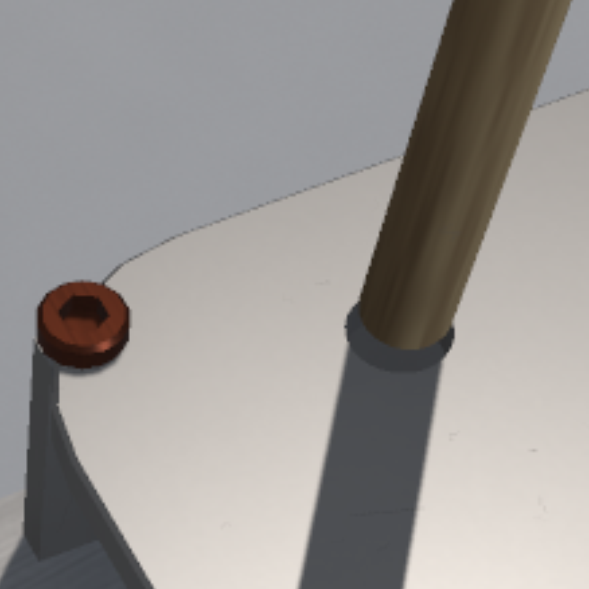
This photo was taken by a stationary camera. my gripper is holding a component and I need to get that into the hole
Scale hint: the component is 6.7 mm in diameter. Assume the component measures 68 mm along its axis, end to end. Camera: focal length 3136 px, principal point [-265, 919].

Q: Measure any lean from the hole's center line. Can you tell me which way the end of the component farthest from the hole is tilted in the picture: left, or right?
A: Right

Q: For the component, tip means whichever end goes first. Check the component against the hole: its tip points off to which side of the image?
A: Left

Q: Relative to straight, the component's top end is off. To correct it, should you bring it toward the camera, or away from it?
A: away
